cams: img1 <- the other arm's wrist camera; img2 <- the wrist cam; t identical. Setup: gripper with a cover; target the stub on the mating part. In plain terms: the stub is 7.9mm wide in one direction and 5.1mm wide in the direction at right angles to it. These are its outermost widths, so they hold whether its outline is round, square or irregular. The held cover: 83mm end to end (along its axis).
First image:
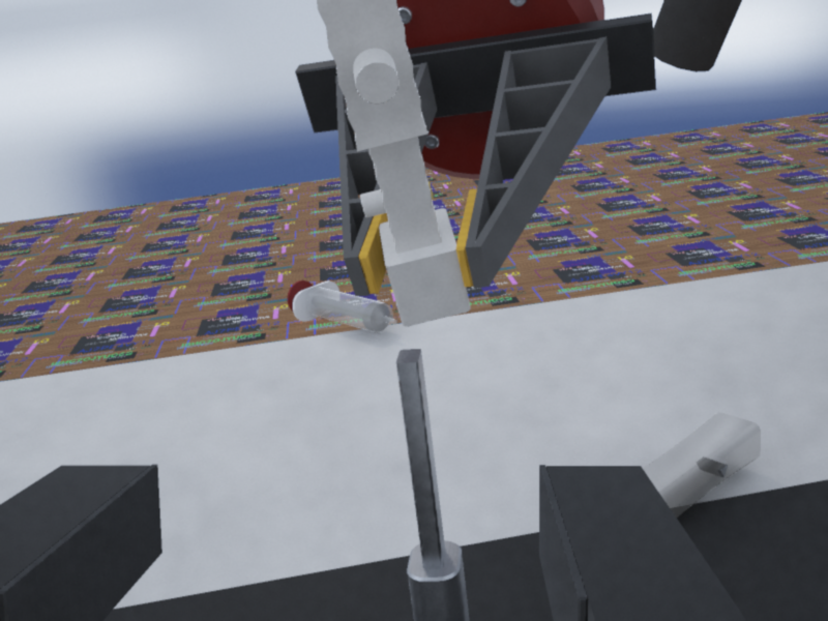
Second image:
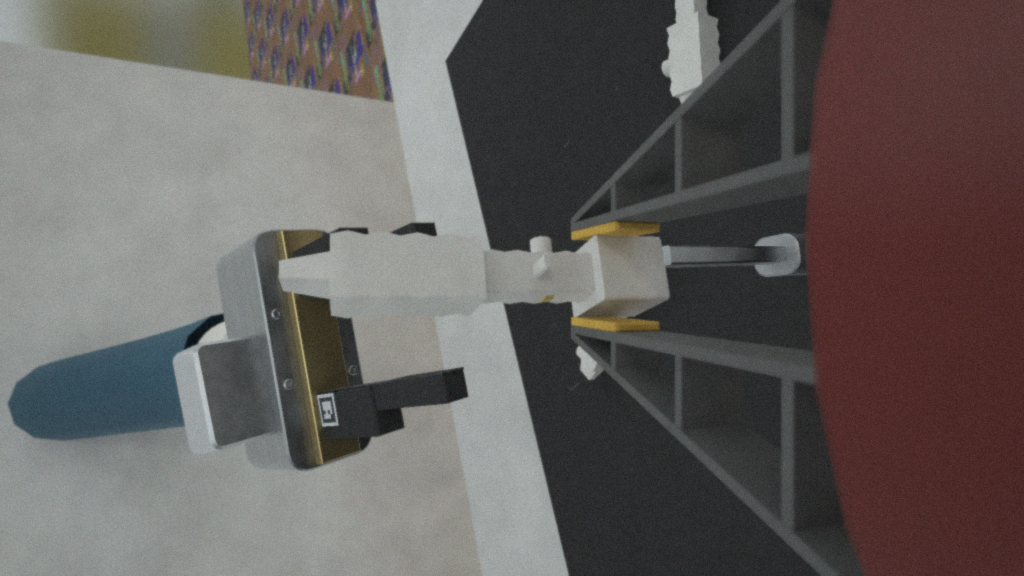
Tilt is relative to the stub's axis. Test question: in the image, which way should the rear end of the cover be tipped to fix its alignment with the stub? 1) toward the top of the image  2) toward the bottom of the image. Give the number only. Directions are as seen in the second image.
2
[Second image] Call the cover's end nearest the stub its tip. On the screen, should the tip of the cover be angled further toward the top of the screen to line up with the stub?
Yes
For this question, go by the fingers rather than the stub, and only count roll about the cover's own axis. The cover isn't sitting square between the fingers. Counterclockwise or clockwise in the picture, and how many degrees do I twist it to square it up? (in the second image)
Clockwise, 17°
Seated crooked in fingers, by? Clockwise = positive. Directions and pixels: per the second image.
-17°
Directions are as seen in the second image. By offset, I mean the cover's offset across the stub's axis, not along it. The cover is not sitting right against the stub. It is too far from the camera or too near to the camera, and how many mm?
Too near to the camera, by 6.1 mm.
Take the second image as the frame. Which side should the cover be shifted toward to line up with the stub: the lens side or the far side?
the far side
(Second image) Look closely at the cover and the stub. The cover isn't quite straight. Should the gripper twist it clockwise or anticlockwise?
clockwise
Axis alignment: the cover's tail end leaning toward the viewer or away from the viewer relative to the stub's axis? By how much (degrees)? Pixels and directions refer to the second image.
17 degrees away
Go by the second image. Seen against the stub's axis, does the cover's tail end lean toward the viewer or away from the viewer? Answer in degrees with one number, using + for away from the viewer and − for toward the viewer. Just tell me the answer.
+17
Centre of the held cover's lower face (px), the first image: (431, 296)
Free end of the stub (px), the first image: (408, 355)
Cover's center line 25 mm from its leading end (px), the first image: (408, 202)
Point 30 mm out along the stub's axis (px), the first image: (392, 228)
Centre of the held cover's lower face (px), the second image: (646, 278)
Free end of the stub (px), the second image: (659, 257)
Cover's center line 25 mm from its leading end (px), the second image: (551, 277)
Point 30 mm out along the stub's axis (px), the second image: (573, 258)
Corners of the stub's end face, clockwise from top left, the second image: (646, 250), (669, 245), (671, 264), (649, 268)
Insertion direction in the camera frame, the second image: [0.83, -0.04, 0.56]
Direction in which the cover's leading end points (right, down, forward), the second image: [0.96, 0.00, 0.29]
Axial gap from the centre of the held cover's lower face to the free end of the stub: 11.9 mm
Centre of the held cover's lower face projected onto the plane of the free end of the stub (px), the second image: (677, 276)
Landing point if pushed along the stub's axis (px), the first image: (437, 344)
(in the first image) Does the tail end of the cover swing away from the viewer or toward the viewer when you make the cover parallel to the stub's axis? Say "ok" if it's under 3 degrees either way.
Away
